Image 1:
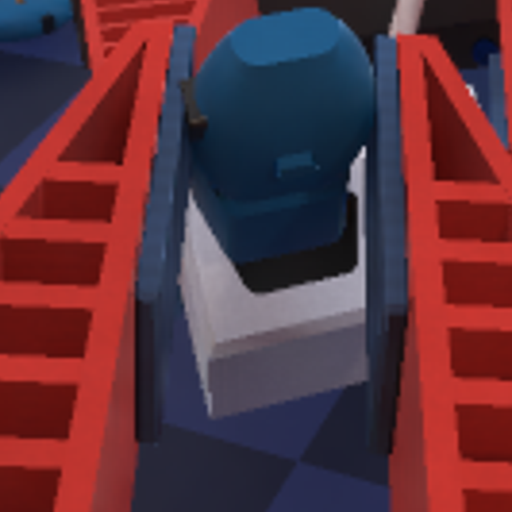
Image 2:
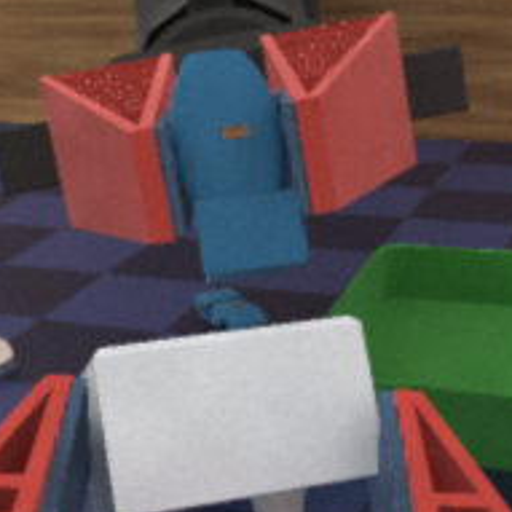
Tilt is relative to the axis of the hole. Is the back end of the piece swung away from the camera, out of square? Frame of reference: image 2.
No

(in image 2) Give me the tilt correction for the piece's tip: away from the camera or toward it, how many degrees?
Toward the camera, 2°

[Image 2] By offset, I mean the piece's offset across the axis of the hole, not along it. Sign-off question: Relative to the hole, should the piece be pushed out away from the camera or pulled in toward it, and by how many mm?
In toward the camera, 1.3 mm

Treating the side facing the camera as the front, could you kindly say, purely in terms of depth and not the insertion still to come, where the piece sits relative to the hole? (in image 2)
Behind it

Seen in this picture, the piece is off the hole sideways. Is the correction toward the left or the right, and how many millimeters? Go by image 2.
Toward the left, 2.1 mm
